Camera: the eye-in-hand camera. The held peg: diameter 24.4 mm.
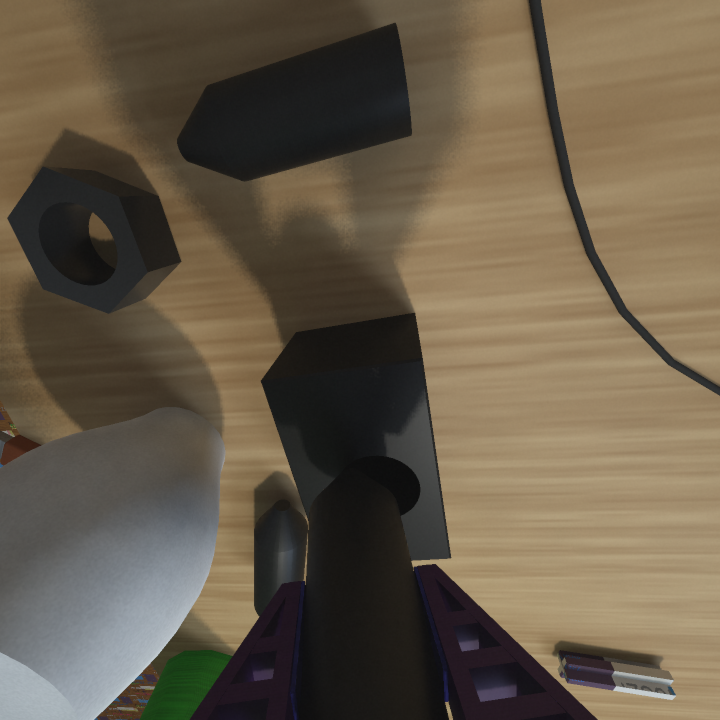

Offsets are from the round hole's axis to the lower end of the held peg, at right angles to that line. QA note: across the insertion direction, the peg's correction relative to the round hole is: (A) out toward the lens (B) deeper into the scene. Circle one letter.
B

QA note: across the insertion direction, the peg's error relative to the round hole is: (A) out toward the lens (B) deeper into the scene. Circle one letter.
A

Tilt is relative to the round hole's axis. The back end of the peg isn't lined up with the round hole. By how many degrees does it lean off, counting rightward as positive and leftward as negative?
+10°

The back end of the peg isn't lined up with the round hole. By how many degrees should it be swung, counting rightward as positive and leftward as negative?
-10°
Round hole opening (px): [378, 489]
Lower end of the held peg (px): [350, 476]
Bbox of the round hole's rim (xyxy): [337, 455, 420, 519]
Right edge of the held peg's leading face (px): [361, 476]
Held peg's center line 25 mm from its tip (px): [357, 548]
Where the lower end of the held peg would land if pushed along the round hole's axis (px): [351, 473]
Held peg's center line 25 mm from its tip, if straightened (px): [339, 547]
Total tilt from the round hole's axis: 10°
